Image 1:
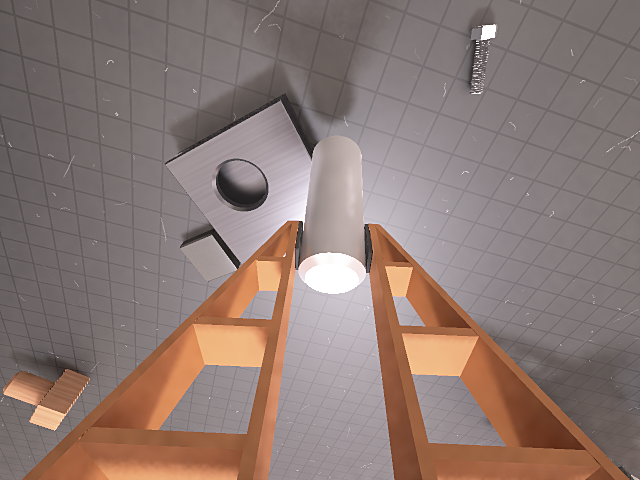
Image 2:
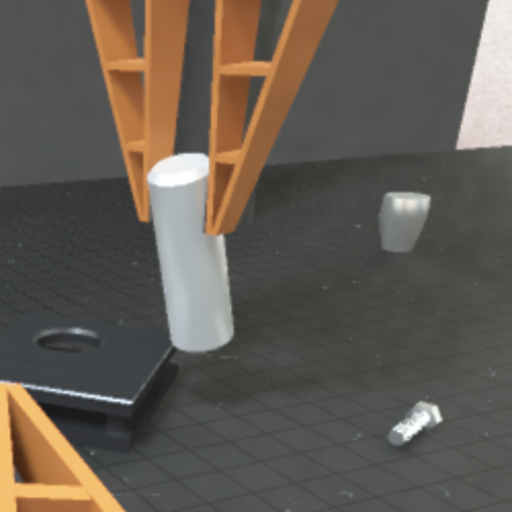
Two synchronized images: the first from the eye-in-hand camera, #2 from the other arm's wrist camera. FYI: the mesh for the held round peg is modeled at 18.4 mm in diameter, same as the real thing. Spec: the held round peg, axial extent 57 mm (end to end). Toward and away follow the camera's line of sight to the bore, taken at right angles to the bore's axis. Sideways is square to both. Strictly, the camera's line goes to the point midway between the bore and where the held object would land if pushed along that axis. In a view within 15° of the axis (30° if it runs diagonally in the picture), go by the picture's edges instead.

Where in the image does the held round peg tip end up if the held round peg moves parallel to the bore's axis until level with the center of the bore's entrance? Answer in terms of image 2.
x=200, y=361
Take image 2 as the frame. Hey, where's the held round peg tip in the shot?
x=202, y=340
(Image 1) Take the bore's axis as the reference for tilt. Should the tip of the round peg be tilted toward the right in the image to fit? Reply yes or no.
yes
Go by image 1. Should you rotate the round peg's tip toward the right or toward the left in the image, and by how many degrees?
Toward the right, 4°
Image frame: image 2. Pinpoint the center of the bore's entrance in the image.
x=68, y=339
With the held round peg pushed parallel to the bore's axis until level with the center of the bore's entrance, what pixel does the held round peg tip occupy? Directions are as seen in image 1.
x=336, y=148
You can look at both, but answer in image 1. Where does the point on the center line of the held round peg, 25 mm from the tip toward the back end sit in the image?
x=335, y=198
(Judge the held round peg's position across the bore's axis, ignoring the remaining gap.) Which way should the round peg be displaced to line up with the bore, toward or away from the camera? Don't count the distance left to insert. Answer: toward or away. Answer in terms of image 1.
away
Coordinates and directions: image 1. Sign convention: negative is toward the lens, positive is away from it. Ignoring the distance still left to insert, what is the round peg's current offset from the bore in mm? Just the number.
-29.8
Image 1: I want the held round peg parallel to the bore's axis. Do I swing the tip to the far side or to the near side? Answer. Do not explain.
Far side
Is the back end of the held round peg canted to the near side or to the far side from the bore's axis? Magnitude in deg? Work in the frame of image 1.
17 degrees to the far side
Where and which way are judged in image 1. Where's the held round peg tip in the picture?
x=336, y=154
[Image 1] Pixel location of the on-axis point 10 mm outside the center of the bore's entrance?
x=234, y=196
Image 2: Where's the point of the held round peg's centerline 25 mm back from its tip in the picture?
x=193, y=268
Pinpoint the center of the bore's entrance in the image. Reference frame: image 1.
x=240, y=186
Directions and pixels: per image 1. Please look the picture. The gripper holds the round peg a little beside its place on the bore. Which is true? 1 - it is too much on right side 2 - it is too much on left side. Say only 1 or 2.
1
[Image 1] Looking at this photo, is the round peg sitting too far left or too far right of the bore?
It's sitting too far right.
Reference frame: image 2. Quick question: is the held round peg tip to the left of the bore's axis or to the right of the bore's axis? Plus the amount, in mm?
42.0 mm right
